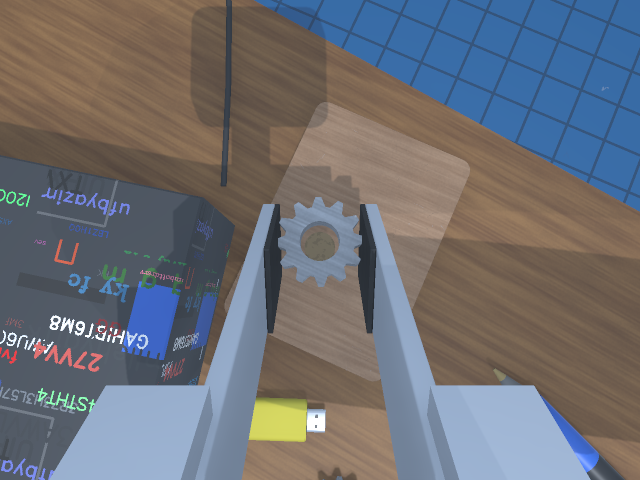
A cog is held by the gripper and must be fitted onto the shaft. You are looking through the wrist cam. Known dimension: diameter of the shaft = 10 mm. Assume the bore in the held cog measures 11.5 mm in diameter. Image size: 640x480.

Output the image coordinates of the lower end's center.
[319, 244]
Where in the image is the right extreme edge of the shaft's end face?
[335, 247]
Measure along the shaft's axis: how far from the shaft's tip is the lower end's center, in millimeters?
Unclear when looking along the axis: about 6 to 24 mm. A look from the side would help.
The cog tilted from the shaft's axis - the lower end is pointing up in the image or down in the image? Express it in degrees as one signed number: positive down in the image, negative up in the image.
0
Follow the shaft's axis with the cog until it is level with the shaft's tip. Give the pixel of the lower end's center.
[319, 248]
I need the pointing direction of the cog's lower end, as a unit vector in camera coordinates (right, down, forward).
[0.00, 0.12, 0.99]
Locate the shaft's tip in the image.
[319, 247]
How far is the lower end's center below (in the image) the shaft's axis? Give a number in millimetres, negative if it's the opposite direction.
0.6
